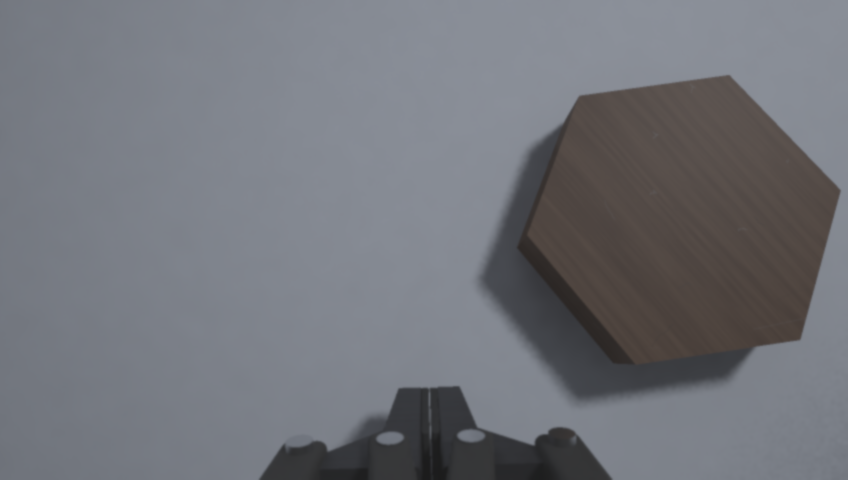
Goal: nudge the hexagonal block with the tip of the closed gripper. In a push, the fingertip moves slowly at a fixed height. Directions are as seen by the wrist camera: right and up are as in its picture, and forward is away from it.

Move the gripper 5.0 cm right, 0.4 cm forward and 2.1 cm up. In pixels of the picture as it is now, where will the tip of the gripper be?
[649, 324]

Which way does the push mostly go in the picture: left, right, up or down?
right

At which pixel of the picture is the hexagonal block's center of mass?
[670, 220]

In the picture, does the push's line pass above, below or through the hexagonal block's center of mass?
Below it

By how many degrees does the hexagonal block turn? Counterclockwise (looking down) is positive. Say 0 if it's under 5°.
17

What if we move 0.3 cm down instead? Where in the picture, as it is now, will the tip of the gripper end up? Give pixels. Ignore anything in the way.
[430, 435]

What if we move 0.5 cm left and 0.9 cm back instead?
[405, 437]

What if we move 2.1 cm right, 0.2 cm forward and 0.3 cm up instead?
[521, 405]
